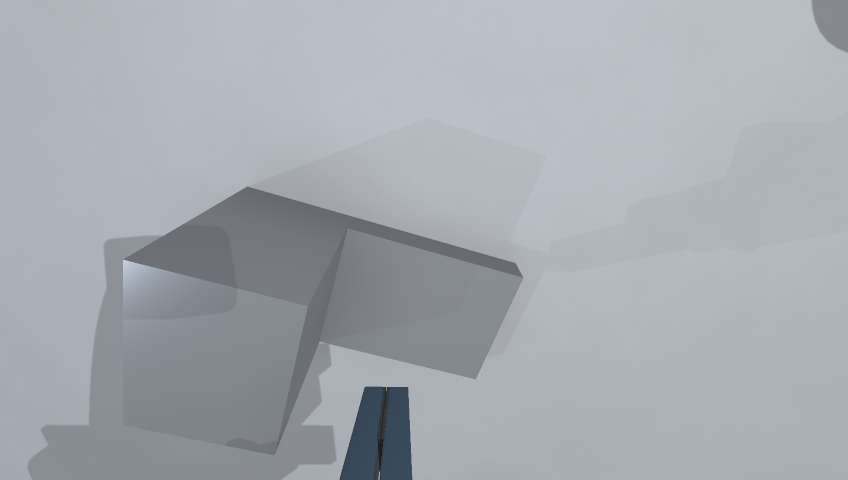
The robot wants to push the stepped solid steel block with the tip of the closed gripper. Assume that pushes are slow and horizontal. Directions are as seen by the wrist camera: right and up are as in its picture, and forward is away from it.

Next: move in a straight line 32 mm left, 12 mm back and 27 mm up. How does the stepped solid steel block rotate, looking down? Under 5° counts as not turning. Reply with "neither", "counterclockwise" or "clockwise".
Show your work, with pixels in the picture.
The push goes from (386, 403) to (267, 324).
In the picture, it goes mostly left.
The center of mass is at (305, 302). Projected to the push's height, it's at (269, 369).
The push's line passes above the center of mass.
Pushing left, above the center of mass, turns it counterclockwise.
Answer: counterclockwise
